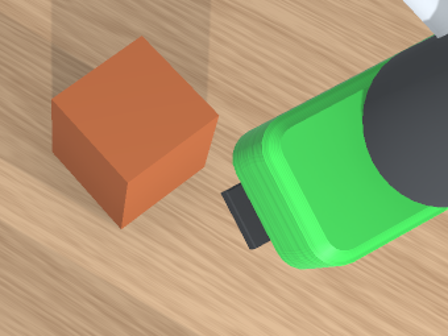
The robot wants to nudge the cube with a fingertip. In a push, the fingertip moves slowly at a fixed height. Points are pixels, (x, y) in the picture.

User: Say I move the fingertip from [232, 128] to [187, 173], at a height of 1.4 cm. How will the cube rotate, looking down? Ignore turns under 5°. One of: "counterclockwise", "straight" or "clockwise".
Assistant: clockwise
